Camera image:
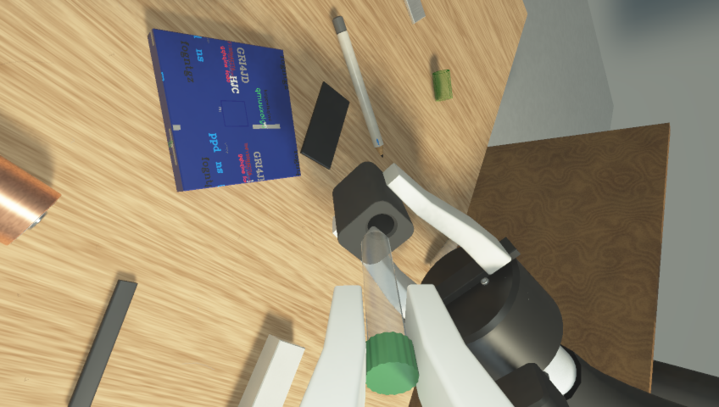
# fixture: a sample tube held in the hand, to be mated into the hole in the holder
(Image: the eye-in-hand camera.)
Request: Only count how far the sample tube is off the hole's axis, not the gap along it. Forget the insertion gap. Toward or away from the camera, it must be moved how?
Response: Away from the camera
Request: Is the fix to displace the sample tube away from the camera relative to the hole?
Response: Yes
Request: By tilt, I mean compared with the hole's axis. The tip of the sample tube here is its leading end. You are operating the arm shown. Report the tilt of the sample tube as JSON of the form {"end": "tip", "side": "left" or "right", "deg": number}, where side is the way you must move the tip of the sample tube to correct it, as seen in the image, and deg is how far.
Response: {"end": "tip", "side": "left", "deg": 5}
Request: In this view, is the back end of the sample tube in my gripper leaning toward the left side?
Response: Yes
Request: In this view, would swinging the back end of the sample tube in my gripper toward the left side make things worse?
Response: Yes
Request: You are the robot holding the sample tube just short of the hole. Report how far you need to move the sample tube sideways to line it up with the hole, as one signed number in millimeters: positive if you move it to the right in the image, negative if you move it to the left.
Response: +3.9 mm
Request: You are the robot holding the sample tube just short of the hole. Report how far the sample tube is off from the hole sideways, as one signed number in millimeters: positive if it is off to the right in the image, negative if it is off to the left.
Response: -3.9 mm
